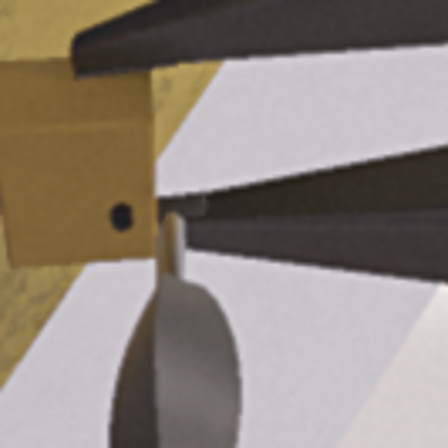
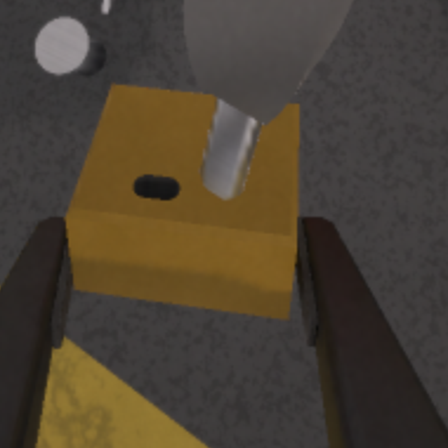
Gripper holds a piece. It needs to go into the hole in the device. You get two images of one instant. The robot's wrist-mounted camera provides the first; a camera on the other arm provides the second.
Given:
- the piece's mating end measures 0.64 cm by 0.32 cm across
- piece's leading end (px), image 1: [169, 224]
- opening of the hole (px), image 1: [121, 217]
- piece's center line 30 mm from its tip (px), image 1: [172, 371]
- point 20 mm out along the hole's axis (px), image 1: [124, 313]
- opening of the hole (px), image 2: [156, 187]
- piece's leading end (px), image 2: [219, 188]
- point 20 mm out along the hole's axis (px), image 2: [153, 90]
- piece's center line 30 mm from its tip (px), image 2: [266, 7]
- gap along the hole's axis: 11.6 mm
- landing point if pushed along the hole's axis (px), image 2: [217, 243]
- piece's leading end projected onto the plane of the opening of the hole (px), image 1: [165, 172]
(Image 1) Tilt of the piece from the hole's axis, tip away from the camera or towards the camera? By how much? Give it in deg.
away, 9°
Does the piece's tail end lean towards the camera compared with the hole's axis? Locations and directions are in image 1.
yes
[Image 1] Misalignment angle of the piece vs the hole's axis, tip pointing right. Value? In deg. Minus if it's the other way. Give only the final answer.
2
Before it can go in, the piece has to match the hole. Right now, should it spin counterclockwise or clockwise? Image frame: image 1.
counterclockwise
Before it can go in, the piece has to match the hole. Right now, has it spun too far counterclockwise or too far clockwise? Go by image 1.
clockwise
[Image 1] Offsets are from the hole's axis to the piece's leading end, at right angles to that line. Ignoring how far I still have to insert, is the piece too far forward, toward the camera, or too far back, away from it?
It's too far forward.
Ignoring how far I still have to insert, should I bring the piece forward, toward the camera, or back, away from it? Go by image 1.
I should bring it back.
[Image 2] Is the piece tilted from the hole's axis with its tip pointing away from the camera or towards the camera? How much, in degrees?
towards, 1°
